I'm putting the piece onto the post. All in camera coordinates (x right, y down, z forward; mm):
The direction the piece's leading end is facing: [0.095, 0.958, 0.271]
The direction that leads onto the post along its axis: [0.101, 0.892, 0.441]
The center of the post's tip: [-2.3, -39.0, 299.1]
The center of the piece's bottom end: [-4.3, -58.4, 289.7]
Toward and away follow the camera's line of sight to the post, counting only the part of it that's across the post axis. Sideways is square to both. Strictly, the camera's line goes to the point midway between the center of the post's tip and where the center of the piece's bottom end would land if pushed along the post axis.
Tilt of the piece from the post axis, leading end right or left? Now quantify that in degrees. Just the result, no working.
Left, 1 degree

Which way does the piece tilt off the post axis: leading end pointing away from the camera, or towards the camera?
Towards

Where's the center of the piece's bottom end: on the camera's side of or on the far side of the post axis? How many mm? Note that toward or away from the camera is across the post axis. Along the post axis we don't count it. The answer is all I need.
Far side, 0.2 mm
